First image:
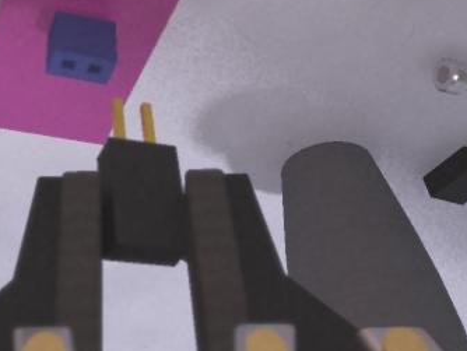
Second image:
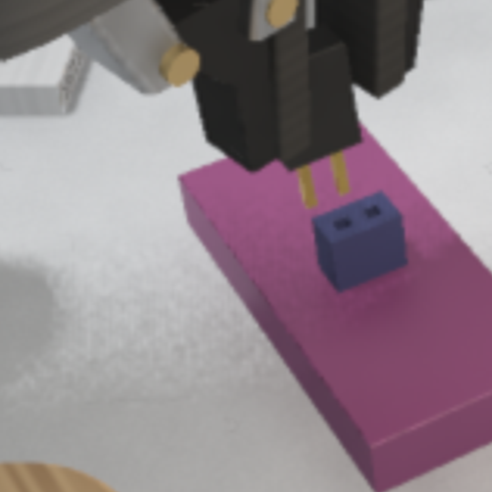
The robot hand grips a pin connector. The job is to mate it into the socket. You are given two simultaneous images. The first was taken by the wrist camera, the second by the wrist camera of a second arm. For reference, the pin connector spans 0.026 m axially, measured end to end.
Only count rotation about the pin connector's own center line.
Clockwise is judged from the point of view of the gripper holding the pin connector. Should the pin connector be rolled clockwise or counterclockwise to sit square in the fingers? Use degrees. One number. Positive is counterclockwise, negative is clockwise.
19

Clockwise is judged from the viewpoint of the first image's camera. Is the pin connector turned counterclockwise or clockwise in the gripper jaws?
Clockwise

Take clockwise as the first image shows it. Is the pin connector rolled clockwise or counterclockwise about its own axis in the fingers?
Clockwise
